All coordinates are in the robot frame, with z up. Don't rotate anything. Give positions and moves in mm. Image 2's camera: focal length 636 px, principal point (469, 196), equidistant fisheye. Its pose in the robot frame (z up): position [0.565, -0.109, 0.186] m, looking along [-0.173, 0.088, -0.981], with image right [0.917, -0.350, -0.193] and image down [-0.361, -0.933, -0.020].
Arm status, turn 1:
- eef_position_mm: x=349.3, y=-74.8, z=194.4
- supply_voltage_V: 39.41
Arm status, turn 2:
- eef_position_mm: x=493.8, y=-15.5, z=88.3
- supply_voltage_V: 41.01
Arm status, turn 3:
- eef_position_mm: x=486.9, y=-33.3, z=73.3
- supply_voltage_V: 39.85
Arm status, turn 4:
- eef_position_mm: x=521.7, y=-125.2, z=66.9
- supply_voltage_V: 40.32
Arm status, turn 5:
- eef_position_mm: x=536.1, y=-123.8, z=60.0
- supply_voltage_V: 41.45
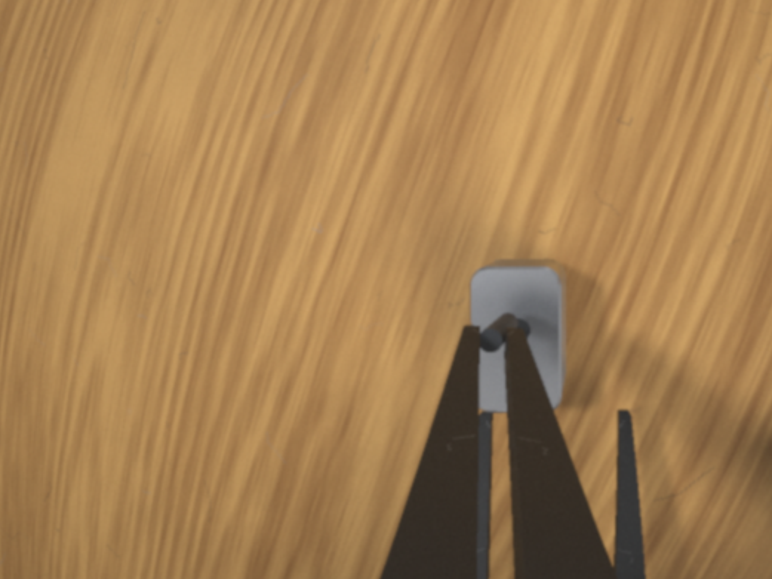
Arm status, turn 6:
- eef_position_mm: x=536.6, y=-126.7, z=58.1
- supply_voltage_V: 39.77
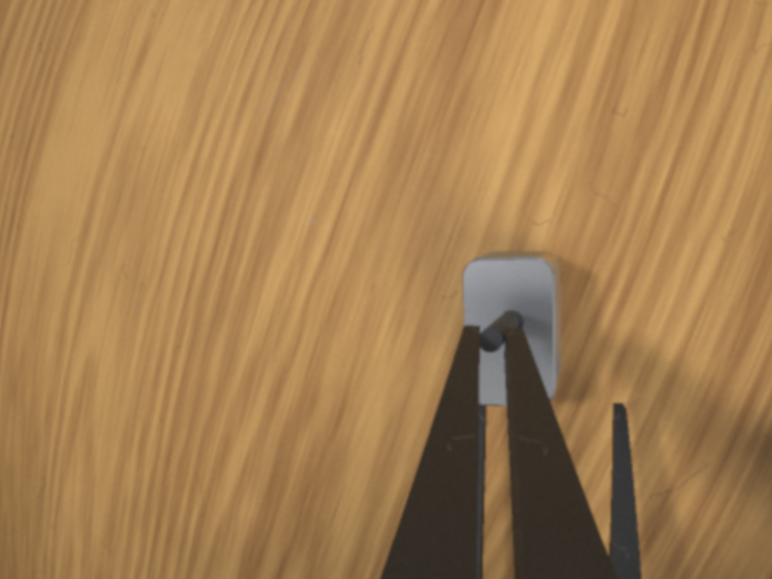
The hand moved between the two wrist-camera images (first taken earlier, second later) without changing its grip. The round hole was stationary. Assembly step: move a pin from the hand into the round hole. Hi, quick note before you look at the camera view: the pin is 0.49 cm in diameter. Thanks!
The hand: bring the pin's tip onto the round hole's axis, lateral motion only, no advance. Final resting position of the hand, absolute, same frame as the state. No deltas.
x=536.0, y=-127.8, z=58.1
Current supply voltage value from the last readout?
39.77 V
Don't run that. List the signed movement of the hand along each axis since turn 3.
x=49.7, y=-93.4, z=-15.2
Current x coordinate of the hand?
536.6
